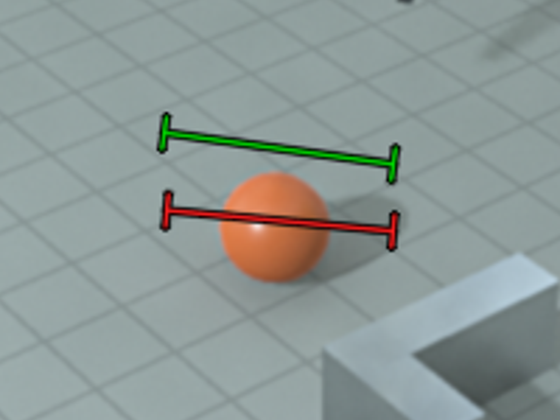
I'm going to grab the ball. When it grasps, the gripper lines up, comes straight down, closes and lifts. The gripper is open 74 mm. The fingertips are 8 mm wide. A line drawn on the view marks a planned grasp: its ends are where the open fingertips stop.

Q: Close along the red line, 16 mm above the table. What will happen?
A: It's held firmly, and lifts cleanly.
